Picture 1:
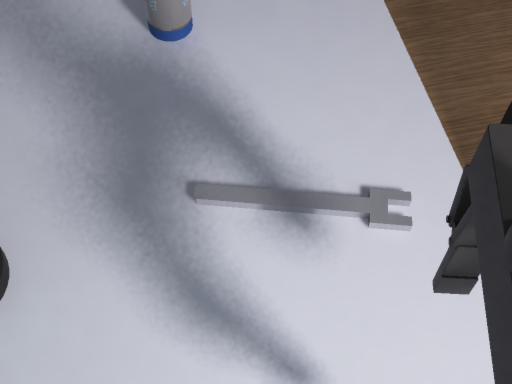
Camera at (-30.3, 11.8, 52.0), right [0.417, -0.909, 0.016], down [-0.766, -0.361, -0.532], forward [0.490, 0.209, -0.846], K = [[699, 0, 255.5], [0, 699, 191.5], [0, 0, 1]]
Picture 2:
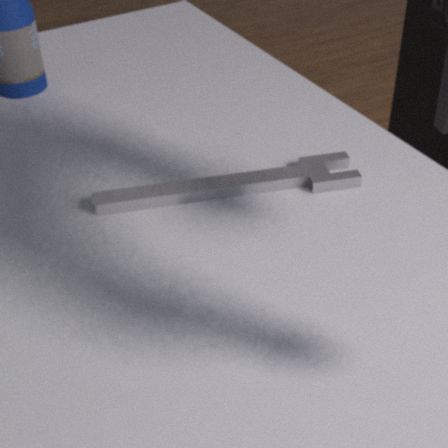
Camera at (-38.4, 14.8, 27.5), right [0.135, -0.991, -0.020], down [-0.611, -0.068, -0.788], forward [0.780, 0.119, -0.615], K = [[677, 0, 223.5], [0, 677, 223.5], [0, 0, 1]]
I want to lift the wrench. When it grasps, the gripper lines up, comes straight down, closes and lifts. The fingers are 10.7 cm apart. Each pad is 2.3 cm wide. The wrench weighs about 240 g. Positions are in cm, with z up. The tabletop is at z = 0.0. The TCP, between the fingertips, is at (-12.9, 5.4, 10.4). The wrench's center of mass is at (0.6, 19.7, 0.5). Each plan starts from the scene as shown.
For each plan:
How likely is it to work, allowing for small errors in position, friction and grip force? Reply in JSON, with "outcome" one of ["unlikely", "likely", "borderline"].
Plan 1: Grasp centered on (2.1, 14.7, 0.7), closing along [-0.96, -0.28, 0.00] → {"outcome": "borderline"}
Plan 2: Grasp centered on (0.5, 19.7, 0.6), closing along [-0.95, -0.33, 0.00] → {"outcome": "likely"}
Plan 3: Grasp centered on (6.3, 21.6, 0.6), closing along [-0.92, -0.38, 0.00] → {"outcome": "unlikely"}
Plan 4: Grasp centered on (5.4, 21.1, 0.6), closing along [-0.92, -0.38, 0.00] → {"outcome": "unlikely"}
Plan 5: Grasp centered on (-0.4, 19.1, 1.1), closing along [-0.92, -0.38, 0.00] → {"outcome": "unlikely"}
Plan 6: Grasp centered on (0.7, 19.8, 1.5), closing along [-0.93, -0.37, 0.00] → {"outcome": "unlikely"}
